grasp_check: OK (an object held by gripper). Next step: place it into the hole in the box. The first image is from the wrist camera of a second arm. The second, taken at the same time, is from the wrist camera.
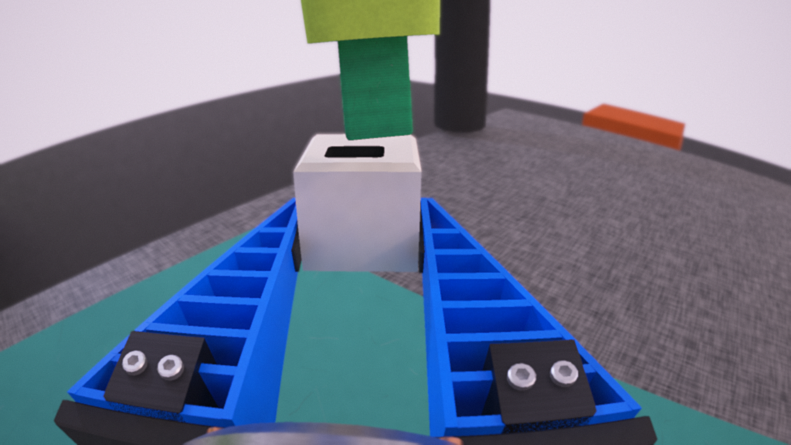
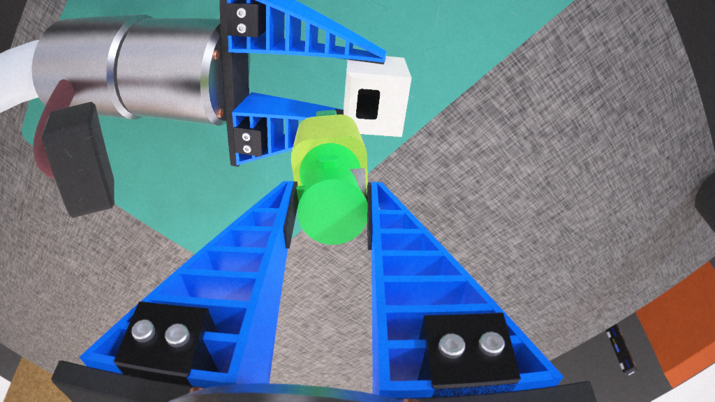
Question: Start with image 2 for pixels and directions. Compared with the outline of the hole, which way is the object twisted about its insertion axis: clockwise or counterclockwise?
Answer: It's twisted counterclockwise.

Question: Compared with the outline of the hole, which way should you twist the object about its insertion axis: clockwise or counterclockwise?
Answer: Twist it clockwise.

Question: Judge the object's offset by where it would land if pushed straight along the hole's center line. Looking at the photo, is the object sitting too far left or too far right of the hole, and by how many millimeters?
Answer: Too far left, 19.2 mm

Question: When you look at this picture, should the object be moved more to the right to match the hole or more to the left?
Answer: right

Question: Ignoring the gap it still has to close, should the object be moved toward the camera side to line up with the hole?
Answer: Yes

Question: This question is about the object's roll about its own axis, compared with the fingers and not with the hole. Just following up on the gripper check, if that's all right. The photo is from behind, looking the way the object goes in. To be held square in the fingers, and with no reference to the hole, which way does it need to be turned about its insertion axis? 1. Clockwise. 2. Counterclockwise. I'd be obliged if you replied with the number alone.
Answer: 1

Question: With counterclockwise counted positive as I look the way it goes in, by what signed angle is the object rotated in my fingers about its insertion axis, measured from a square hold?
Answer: 3°

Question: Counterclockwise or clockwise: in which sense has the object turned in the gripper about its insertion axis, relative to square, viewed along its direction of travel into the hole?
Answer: Counterclockwise

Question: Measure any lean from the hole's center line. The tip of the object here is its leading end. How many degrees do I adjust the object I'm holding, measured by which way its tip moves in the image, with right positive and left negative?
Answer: 4°

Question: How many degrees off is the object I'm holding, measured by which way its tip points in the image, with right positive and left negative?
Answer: -4°

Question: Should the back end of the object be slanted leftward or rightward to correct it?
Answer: It should be slanted leftward.

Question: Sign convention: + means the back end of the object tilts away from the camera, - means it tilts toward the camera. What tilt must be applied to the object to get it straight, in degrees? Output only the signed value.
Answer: +4

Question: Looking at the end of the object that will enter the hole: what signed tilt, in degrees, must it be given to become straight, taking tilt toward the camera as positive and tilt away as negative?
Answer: 4°

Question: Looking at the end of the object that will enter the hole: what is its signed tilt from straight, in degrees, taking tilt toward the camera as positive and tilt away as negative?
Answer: -4°
